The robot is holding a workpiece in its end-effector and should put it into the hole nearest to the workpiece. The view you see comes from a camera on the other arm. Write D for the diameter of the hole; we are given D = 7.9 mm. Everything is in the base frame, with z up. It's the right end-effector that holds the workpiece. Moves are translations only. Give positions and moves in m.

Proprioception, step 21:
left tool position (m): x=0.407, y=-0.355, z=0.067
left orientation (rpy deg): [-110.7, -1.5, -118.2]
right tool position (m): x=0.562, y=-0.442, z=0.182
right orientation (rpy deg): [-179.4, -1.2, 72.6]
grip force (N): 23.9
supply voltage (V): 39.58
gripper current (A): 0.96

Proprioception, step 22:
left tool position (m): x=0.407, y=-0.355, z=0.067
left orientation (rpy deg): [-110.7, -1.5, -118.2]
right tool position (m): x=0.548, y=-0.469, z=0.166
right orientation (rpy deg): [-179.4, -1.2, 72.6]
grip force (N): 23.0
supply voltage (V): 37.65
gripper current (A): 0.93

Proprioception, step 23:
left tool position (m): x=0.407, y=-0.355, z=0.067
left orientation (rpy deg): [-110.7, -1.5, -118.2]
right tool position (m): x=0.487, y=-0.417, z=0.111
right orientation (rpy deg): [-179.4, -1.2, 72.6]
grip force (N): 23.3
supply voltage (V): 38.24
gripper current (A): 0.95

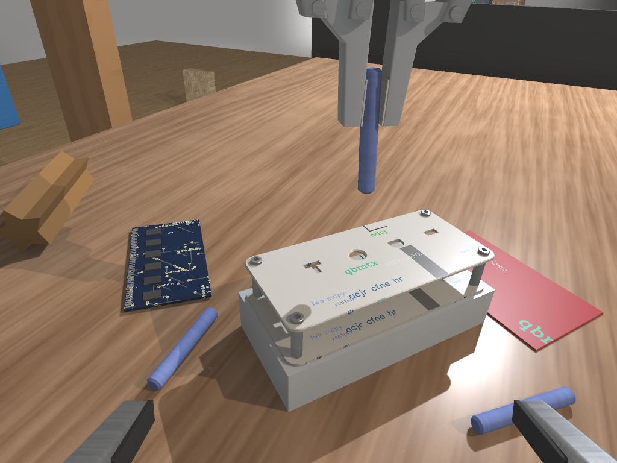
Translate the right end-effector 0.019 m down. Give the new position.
x=0.487, y=-0.417, z=0.092
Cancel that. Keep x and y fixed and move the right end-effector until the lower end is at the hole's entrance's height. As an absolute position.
x=0.487, y=-0.417, z=0.075
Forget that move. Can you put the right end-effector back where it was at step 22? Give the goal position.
x=0.548, y=-0.469, z=0.166
